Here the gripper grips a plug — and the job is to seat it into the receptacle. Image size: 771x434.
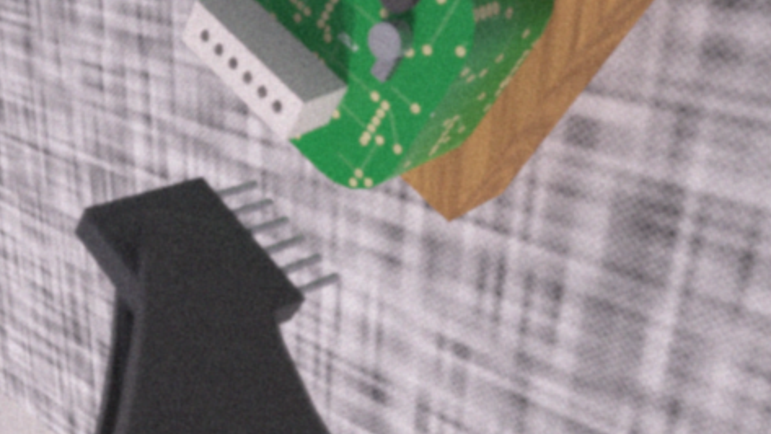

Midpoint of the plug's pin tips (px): (294, 229)
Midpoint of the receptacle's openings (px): (239, 69)
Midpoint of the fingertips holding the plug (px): (180, 253)
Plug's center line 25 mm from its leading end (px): (155, 276)
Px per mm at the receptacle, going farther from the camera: 4.5
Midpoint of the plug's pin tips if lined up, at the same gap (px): (166, 94)
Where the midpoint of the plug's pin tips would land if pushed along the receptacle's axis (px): (365, 195)
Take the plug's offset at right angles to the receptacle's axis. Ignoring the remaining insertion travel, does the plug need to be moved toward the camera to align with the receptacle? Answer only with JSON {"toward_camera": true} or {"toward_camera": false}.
{"toward_camera": false}
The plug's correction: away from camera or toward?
Away from the camera.
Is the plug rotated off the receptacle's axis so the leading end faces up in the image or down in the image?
Down
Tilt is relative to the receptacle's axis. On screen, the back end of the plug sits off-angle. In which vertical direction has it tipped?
Up
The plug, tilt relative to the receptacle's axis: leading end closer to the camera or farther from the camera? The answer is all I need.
Farther
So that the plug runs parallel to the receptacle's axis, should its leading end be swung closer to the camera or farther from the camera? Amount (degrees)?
Closer, 3°
